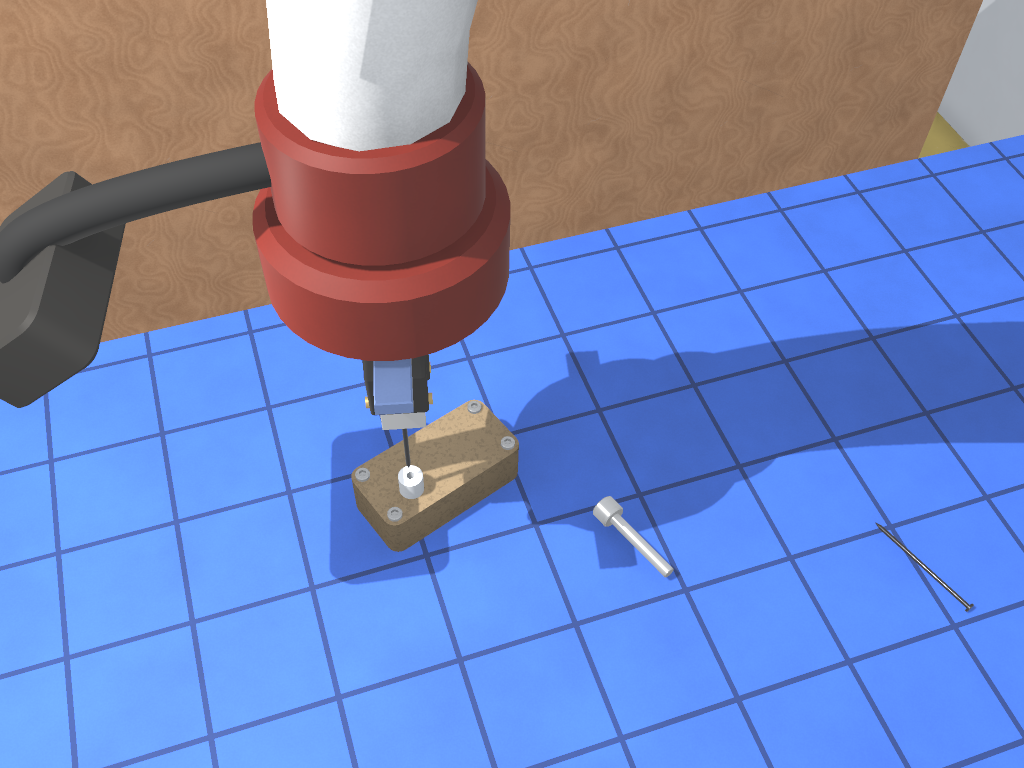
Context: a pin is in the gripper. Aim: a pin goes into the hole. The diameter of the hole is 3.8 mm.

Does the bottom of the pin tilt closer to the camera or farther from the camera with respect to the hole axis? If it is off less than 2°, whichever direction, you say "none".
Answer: none

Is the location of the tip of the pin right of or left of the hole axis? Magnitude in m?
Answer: 0.0004 m left
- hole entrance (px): (410, 475)
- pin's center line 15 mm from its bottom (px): (406, 448)
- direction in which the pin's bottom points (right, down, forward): [-0.02, 0.62, 0.79]
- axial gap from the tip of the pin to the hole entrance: 0.0064 m
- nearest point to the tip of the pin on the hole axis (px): (409, 467)
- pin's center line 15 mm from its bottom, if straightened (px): (406, 448)
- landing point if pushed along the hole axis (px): (409, 475)
